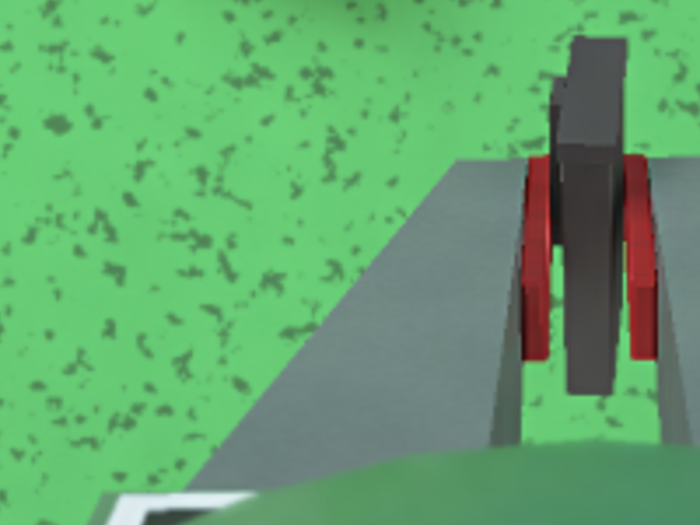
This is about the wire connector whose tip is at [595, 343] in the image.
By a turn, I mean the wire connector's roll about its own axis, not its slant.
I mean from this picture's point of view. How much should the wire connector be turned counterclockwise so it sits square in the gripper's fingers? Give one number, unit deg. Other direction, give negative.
+5
